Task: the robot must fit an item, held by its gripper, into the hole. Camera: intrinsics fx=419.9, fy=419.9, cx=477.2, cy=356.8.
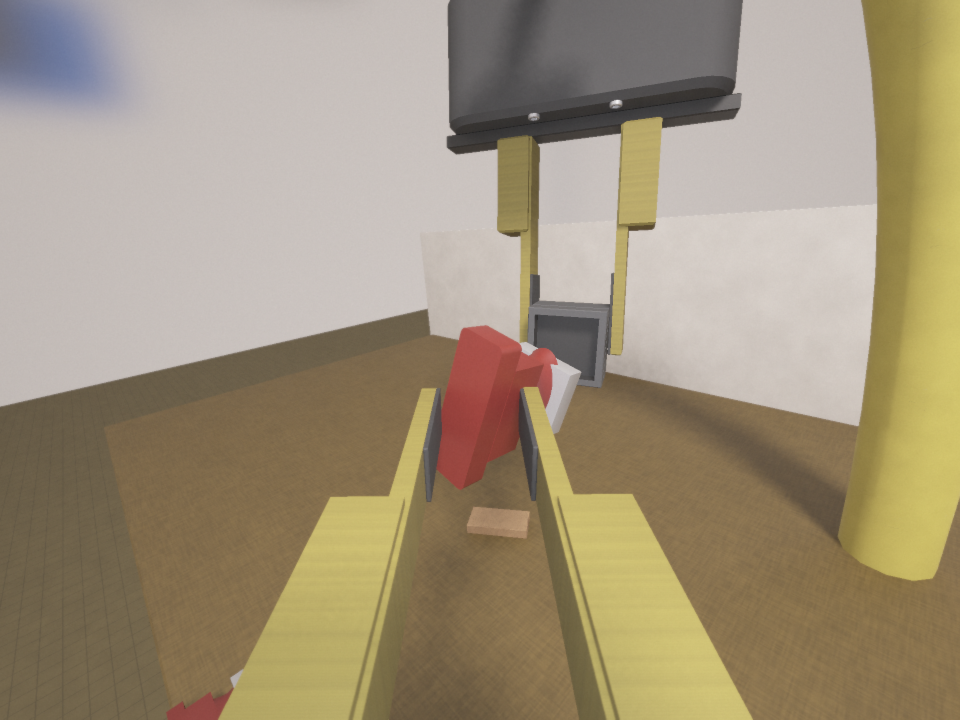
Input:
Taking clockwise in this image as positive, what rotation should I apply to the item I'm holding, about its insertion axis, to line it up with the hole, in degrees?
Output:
-16°
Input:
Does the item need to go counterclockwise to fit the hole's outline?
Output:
Yes
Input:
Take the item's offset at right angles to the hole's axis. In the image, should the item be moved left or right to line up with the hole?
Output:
Right
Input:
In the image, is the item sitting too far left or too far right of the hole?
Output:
Left
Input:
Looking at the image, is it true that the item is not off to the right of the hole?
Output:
Yes
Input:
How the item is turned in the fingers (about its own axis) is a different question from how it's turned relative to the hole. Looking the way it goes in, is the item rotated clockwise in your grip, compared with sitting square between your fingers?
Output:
Yes
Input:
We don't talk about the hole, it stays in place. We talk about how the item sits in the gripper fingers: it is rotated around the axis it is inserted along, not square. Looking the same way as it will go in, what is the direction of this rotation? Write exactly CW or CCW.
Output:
CW
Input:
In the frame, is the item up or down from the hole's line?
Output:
It's down from the line in the frame.
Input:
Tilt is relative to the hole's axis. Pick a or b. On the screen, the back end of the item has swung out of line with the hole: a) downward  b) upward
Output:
b
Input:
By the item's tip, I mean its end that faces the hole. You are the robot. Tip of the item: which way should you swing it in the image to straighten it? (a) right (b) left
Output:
b
